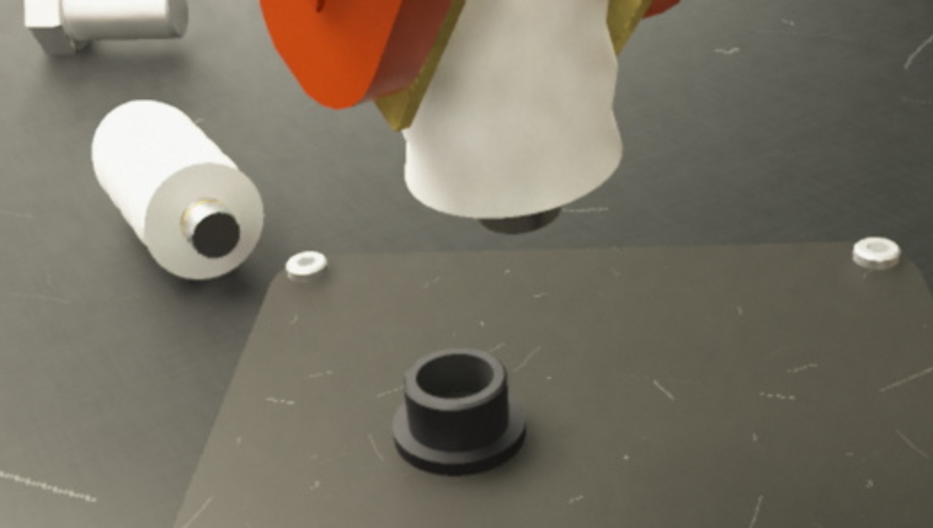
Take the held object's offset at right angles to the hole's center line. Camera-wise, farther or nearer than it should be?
Nearer
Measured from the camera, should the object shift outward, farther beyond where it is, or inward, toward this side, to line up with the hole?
Outward
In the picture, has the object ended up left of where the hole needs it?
No
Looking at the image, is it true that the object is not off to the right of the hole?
No
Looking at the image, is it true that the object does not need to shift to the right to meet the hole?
Yes
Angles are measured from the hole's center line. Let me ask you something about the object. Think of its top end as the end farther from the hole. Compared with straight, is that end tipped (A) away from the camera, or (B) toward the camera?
B
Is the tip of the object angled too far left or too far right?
Too far right
